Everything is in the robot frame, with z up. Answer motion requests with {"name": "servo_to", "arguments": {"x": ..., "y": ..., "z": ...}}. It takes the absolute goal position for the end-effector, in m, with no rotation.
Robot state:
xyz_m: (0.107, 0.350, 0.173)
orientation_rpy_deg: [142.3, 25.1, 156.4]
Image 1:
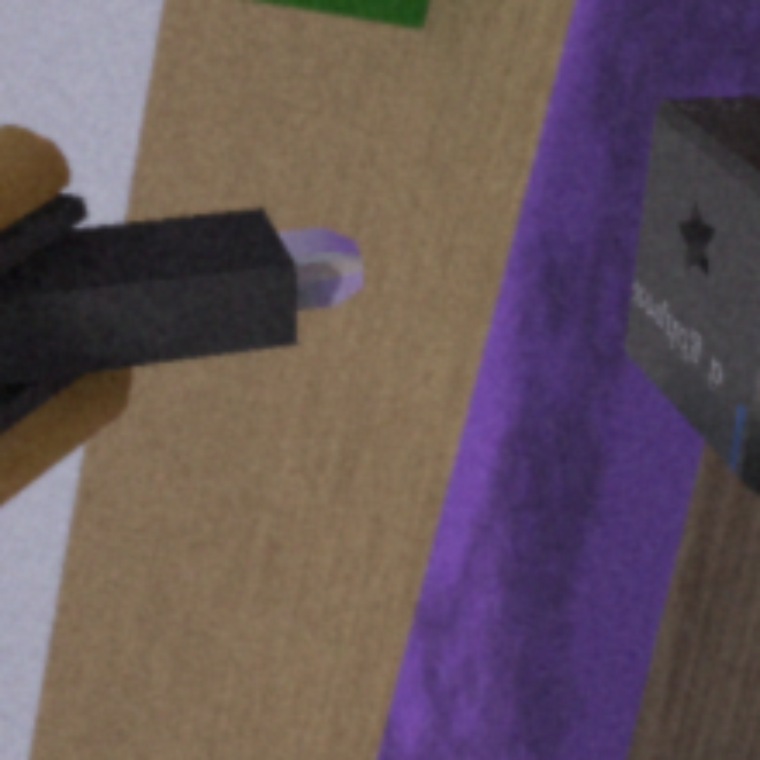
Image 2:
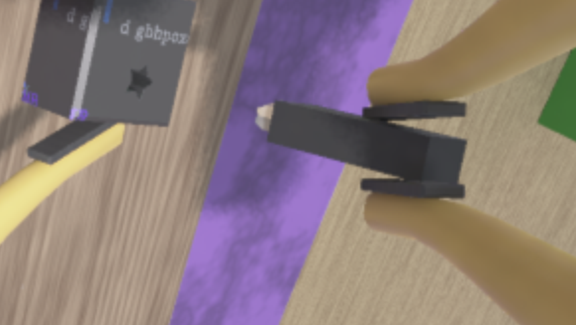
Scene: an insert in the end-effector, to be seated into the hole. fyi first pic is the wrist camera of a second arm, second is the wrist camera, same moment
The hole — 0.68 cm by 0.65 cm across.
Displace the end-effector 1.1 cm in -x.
{"name": "servo_to", "arguments": {"x": 0.096, "y": 0.350, "z": 0.173}}
